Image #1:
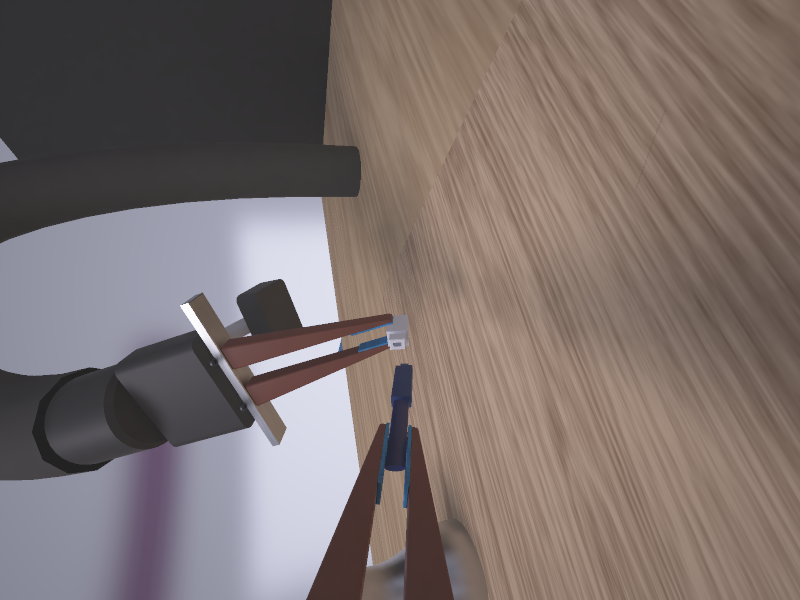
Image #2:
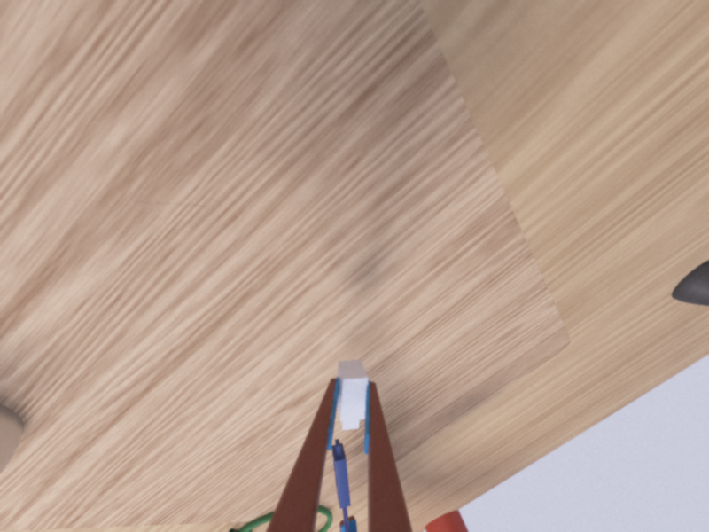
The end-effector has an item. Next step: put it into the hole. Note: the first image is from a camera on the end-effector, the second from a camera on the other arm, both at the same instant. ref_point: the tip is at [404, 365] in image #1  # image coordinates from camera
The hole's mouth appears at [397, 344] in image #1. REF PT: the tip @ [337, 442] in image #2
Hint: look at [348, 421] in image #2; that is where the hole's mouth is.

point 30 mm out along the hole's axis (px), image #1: [395, 381]
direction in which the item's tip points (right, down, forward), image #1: [0.07, -0.27, 0.96]
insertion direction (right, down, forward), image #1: [0.04, -0.40, 0.92]
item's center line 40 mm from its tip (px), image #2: [345, 513]
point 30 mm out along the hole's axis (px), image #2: [344, 480]
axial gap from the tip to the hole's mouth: 13.6 mm
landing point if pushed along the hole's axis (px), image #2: [339, 415]
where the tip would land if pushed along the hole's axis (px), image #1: [405, 349]
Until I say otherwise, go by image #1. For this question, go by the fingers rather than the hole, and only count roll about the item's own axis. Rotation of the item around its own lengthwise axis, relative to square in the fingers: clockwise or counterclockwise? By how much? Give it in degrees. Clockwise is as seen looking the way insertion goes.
Can't tell exactly from this view: somewhere between 8.0° clockwise and 22.0° counterclockwise. A closer look or another angle would help.
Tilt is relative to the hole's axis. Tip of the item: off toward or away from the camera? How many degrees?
Away, 7.7°
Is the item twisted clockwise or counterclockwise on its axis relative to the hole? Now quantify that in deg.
Unclear from this view: probably between 23.0° clockwise and 7.0° counterclockwise. I'd look again from closer, or from another side.
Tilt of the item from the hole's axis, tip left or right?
right
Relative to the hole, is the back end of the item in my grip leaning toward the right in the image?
No
